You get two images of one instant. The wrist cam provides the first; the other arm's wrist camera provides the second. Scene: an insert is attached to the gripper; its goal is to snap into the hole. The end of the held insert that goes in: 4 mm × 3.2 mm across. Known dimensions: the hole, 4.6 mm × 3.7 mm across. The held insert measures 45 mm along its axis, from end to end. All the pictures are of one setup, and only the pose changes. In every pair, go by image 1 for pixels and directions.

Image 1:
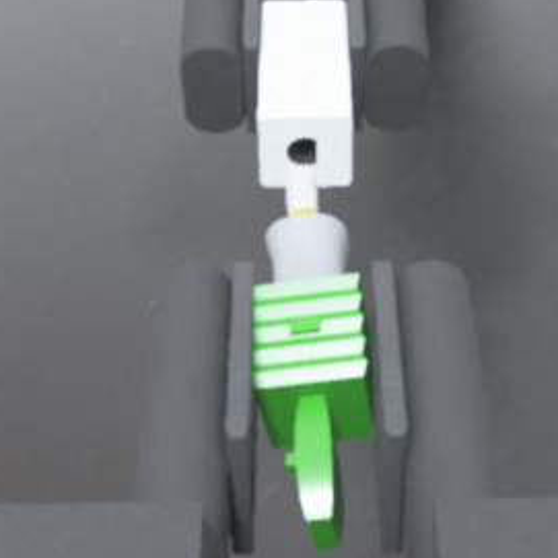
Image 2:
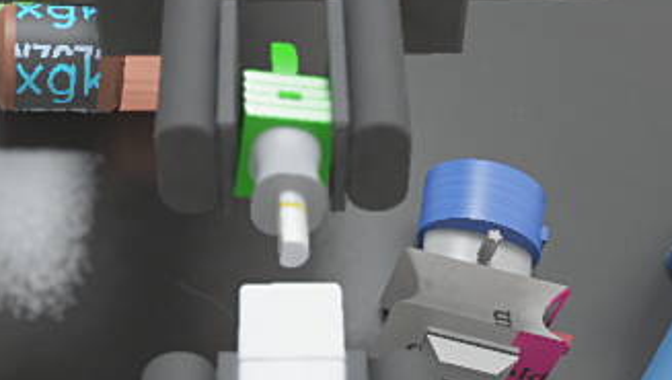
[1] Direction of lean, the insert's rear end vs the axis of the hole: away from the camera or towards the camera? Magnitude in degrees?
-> Away, 6°
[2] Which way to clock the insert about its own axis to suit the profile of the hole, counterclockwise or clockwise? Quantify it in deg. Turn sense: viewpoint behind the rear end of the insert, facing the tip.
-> Clockwise, 8°
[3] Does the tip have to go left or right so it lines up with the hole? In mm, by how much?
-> Right, 0.2 mm
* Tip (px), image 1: (304, 176)

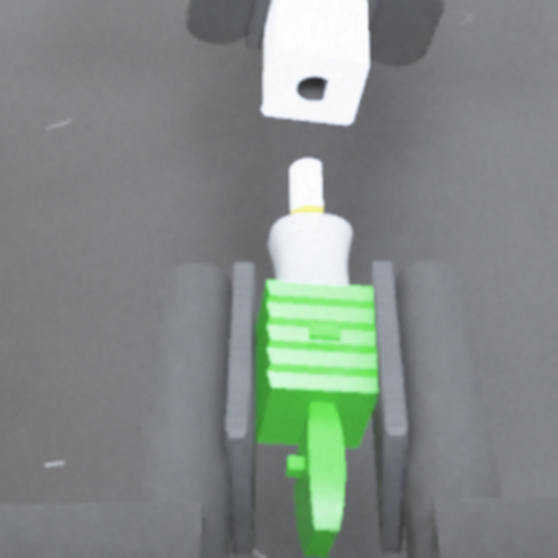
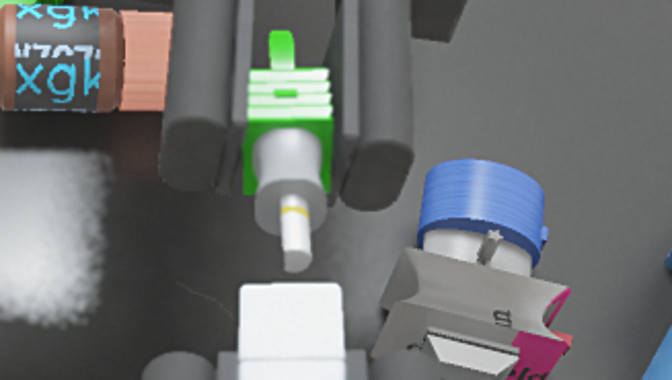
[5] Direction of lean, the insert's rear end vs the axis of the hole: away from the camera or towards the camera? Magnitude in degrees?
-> Away, 1°
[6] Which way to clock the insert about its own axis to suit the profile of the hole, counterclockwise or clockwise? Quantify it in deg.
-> Clockwise, 1°
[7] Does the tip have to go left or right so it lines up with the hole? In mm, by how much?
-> Right, 0.8 mm
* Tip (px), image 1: (307, 170)

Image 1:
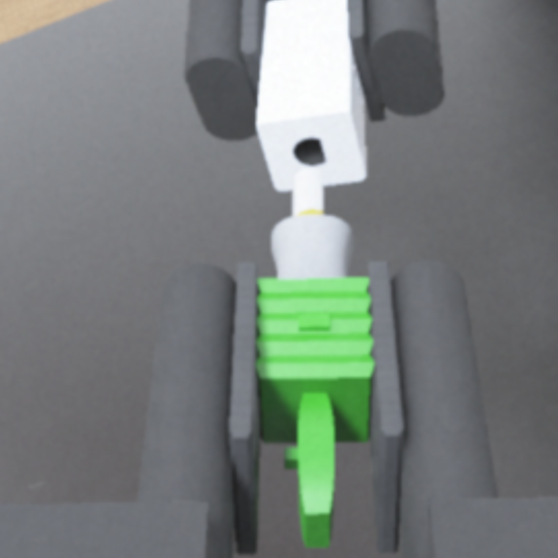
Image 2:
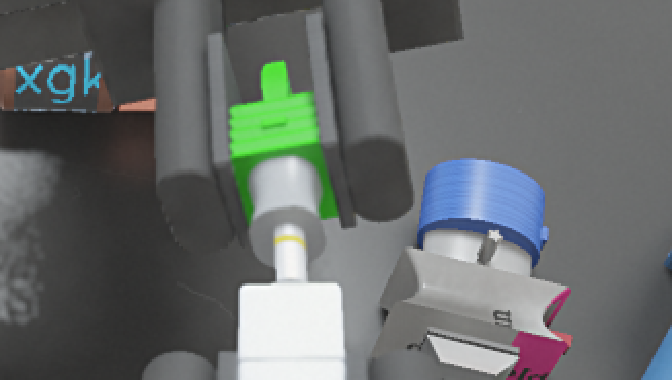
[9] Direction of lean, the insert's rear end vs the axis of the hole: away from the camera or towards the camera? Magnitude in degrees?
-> Away, 3°
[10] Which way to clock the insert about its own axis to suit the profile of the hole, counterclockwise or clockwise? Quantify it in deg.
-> Counterclockwise, 11°
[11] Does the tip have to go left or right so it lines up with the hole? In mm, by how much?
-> 0.0 mm
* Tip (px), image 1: (311, 179)

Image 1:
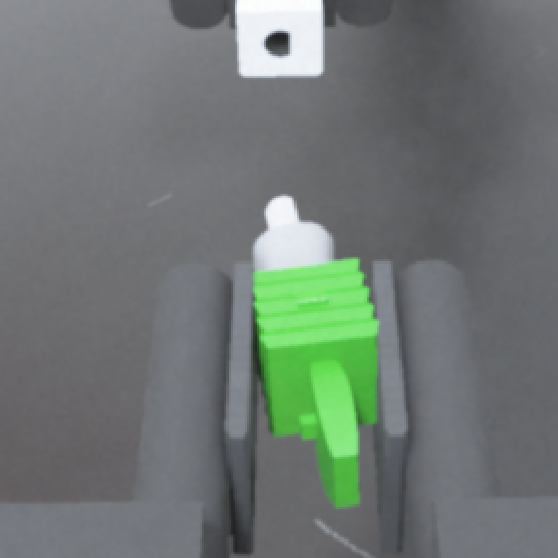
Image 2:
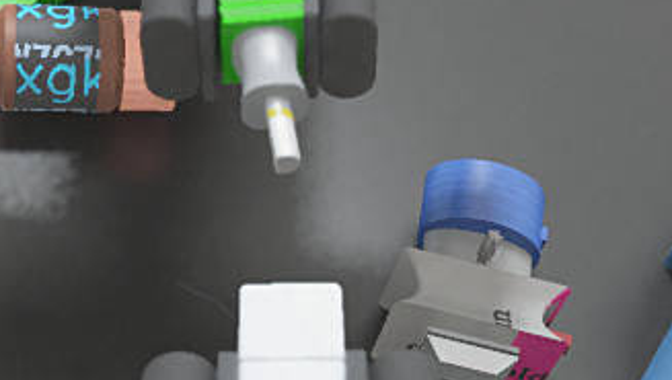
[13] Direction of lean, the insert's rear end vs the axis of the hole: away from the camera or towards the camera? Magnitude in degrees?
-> Towards, 13°
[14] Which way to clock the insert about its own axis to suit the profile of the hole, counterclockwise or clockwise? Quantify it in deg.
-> Clockwise, 1°
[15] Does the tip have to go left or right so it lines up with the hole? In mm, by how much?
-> Left, 0.4 mm
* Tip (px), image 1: (282, 210)
